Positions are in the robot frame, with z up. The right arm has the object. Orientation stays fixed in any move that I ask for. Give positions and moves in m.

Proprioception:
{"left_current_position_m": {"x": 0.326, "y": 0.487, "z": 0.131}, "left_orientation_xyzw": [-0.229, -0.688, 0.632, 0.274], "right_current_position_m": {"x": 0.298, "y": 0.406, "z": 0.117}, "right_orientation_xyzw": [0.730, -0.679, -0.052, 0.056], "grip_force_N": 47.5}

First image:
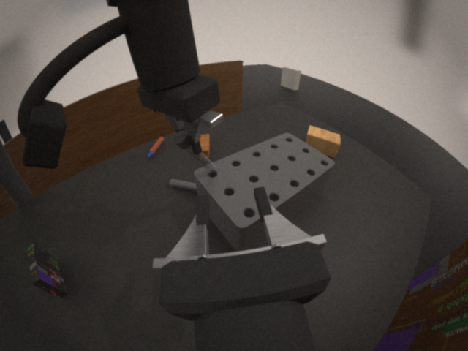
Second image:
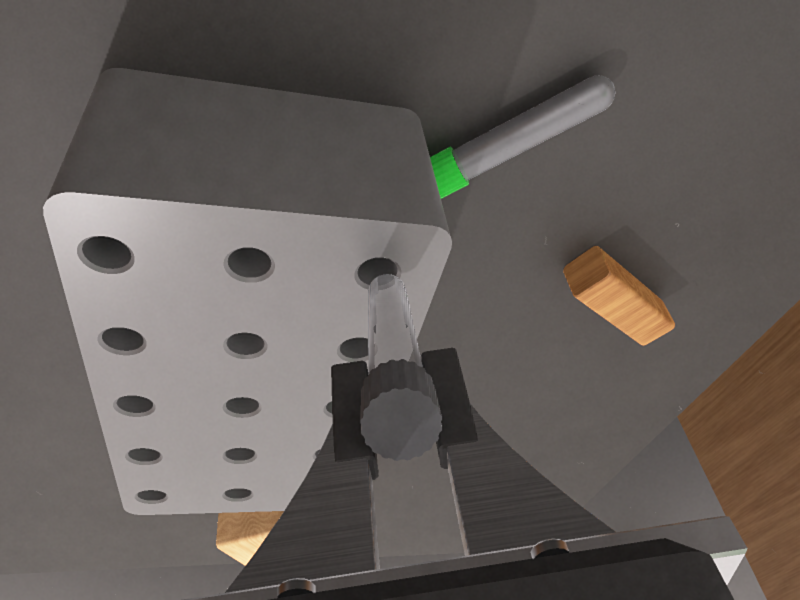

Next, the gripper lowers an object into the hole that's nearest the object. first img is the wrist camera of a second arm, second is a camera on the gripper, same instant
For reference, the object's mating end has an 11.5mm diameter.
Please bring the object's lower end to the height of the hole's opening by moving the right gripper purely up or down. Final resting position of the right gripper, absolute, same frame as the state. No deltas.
{"x": 0.298, "y": 0.406, "z": 0.111}

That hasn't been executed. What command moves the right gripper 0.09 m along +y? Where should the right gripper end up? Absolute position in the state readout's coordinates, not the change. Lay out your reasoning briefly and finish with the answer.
Now at {"x": 0.298, "y": 0.406, "z": 0.117}
Move by {"x": 0.000, "y": 0.090, "z": 0.000}
x: 0.298 + 0.000 = 0.298
y: 0.406 + 0.090 = 0.496
z: 0.117 + 0.000 = 0.117
=> {"x": 0.298, "y": 0.496, "z": 0.117}
